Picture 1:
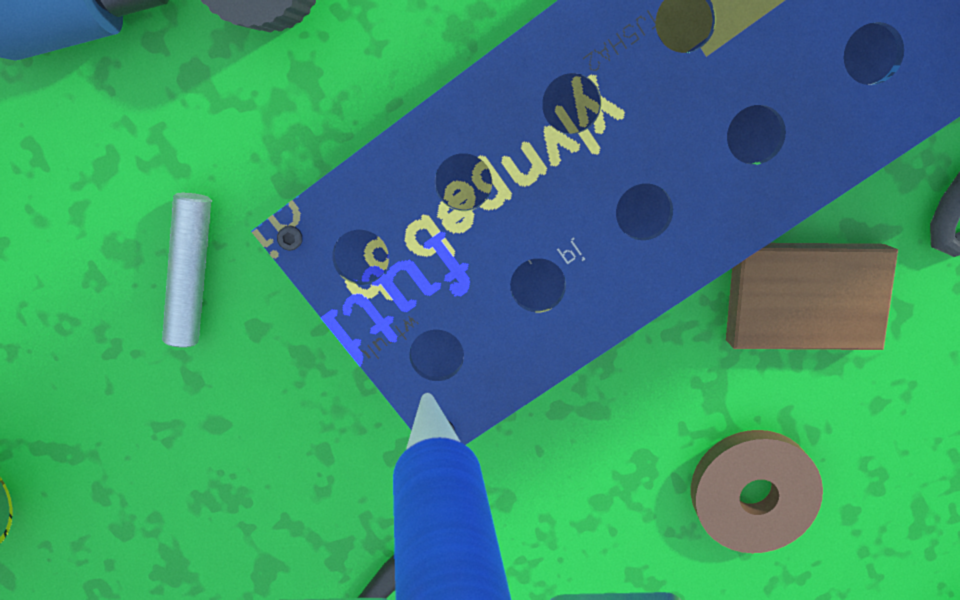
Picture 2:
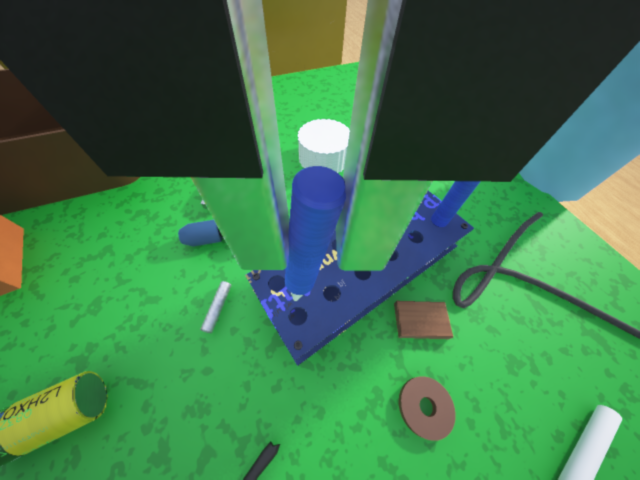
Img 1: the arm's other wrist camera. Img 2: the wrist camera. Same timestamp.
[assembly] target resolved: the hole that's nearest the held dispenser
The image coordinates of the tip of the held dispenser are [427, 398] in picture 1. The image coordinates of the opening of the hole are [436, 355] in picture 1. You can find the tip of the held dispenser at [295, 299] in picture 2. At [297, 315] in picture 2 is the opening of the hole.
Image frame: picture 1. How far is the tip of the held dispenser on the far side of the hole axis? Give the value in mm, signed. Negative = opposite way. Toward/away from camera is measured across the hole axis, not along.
-1

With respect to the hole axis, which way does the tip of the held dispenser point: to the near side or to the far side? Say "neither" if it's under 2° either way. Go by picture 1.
neither

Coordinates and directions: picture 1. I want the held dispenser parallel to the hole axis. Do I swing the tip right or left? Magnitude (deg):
7° right
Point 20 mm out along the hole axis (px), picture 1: [430, 391]
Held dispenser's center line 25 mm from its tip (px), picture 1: [436, 471]
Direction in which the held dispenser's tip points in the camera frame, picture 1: [-0.12, -0.30, 0.95]
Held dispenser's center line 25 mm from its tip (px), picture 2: [299, 282]
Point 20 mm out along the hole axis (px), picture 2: [296, 305]
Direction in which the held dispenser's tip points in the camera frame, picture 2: [-0.15, 0.49, 0.86]
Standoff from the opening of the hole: 26 mm
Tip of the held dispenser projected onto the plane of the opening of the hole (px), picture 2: [298, 313]
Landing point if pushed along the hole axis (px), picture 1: [436, 349]

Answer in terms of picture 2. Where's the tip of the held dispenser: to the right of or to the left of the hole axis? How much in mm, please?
0 mm
